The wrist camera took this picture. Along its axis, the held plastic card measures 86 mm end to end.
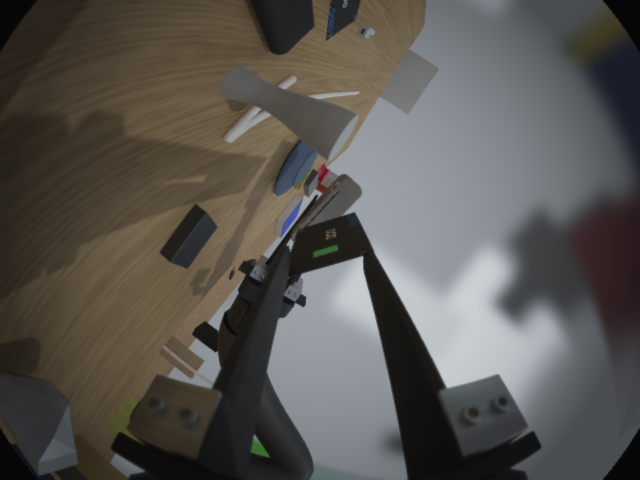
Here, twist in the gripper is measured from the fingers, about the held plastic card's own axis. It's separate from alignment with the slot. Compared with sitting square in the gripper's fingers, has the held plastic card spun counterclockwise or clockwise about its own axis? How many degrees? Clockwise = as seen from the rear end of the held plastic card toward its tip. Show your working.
Across its tip, its midline runs from (299, 229) to (353, 212)
Square in the fingers, that would run from (297, 221) to (354, 221)
So it's rolled about 18° counterclockwise
=> Counterclockwise, 18 deg
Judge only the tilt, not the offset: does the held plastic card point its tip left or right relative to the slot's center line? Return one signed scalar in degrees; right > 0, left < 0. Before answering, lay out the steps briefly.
Tip at (326, 221)
50 mm back along its center line: (326, 241)
If it were straight, that would be at (326, 241)
The difference has a component of 0.0 px left
At about 1.45 px/mm, that's 0.0 / 1.45 = 0.0 mm
Its rear end leans asin(0.0 / 50) = 0° that way
=> 0
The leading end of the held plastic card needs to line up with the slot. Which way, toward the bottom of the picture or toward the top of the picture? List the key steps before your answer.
Tip at (326, 221), slot at (319, 211)
Gap along the axis ≈ 20.5 mm
Pushed straight in, it lands at (326, 215)
Its miss has a component of 3.9 px toward the bottom of the picture
Scale that way ≈ 0.99 px/mm
Offset = 3.9 / 0.99 = 3.9 mm
=> Up
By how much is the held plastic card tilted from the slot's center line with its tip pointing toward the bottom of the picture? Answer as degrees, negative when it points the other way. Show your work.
Tip at (326, 221)
50 mm back along its center line: (326, 241)
If it were straight, that would be at (326, 241)
The difference has a component of 0.0 px toward the top of the picture
At about 1.35 px/mm, that's 0.0 / 1.35 = 0.0 mm
Its rear end leans asin(0.0 / 50) = 0° that way
=> 0
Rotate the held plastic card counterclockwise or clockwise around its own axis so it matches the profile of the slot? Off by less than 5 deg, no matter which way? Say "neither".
Counterclockwise
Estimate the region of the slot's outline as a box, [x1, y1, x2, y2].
[301, 191, 338, 230]
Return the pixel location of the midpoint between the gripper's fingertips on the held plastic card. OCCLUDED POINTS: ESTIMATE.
(326, 254)
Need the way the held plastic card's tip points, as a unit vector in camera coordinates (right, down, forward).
[0.02, -0.36, 0.93]
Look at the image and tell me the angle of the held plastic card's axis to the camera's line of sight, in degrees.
17 deg
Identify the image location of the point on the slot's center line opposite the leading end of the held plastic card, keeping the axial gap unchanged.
(319, 216)
